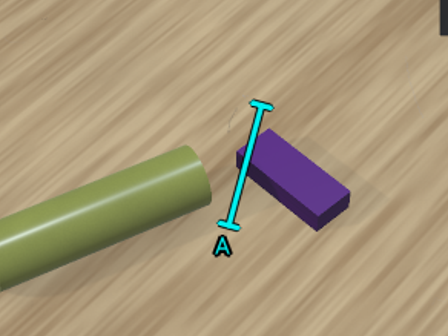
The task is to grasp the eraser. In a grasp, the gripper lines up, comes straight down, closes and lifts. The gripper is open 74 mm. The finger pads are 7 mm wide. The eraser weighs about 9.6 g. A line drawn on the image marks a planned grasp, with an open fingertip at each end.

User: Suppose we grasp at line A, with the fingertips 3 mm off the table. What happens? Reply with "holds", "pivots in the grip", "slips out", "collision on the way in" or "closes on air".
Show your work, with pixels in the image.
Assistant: Open fingertips: (228, 225) and (261, 105)
Way in: clear.
The fingers overlap it by 8 mm from their tips.
They meet a corner or a slope.
That's too steep for friction to hold.
Answer: slips out
